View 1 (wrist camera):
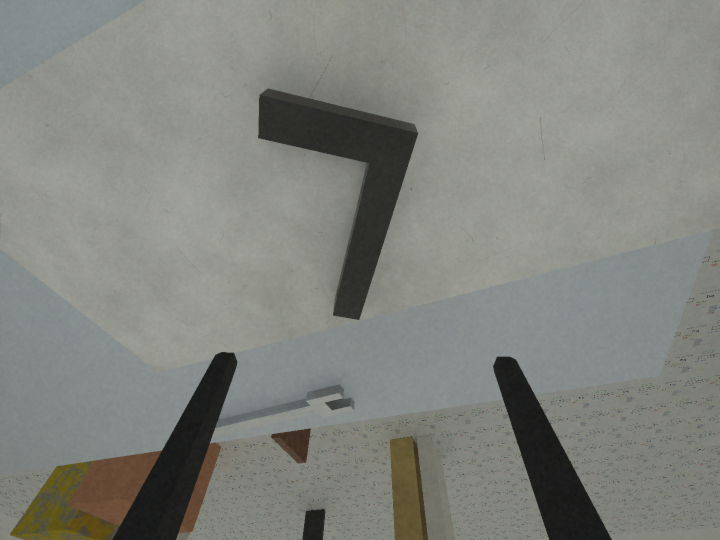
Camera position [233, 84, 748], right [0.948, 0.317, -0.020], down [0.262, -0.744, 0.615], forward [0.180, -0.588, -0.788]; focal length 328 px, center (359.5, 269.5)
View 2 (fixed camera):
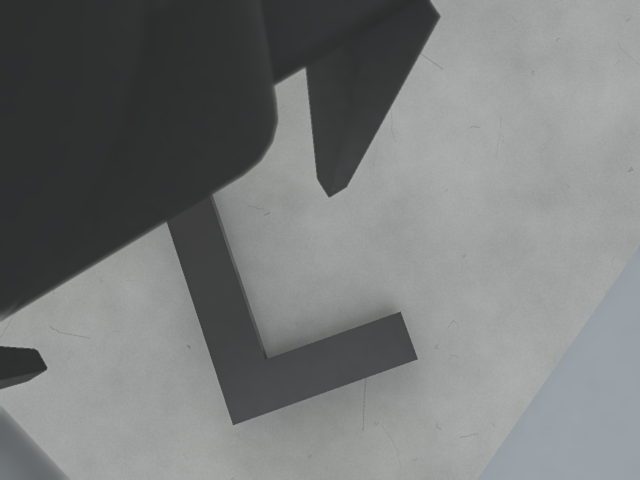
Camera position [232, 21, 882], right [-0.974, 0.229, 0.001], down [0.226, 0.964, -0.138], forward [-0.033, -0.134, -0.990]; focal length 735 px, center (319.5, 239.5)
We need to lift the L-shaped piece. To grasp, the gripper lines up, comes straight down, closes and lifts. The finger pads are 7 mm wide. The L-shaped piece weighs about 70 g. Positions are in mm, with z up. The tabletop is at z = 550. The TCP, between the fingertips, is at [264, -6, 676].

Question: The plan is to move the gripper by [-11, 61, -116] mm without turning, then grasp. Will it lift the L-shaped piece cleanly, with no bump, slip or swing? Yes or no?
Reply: No
